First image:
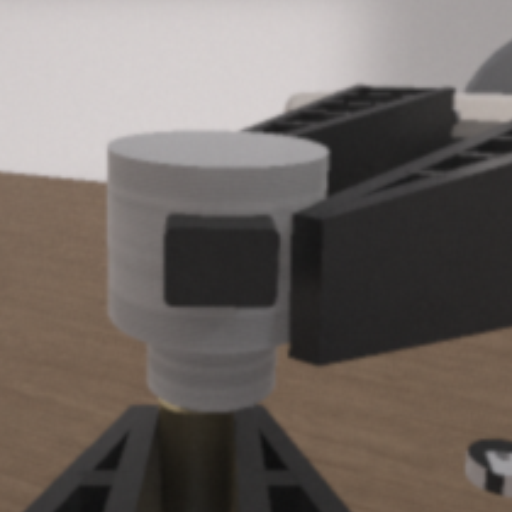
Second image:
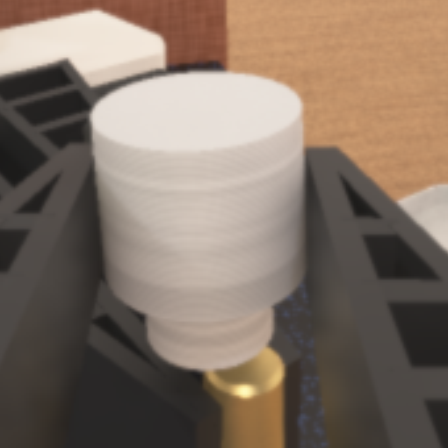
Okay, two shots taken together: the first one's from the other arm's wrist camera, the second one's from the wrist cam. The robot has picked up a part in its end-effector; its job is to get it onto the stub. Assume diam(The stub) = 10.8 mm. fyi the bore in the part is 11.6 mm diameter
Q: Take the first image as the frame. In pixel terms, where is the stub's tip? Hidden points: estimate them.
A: (196, 391)
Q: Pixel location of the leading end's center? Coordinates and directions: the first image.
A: (211, 380)
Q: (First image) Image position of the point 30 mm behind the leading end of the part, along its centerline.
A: (217, 163)
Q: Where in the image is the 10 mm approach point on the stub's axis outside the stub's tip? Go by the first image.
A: (195, 324)
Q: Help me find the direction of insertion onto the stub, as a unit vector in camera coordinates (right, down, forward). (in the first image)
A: [0.00, 0.98, 0.21]
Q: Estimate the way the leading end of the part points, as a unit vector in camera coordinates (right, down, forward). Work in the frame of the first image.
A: [-0.03, 0.97, 0.26]
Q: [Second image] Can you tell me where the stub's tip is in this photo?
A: (244, 362)
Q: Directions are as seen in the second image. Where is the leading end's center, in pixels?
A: (210, 328)
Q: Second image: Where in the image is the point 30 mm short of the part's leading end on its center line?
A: (196, 122)
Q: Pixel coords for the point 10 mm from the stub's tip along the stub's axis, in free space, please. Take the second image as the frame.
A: (244, 296)
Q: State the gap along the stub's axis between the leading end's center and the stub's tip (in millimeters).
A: 3.6 mm
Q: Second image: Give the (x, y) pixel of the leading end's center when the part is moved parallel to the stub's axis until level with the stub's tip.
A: (210, 351)
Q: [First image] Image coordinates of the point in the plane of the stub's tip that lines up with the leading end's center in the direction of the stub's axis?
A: (211, 405)
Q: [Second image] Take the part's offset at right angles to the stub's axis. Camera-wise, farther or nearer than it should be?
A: Farther
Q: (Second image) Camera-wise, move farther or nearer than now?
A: Nearer
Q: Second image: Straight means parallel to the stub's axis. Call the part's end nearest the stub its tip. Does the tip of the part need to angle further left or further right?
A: Further left
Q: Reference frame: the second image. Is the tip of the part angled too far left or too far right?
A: Too far right
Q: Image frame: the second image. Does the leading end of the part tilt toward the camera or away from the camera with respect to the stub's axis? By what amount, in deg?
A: Toward, 1°
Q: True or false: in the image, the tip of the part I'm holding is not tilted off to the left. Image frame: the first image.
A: False
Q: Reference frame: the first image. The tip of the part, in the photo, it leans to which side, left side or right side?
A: left
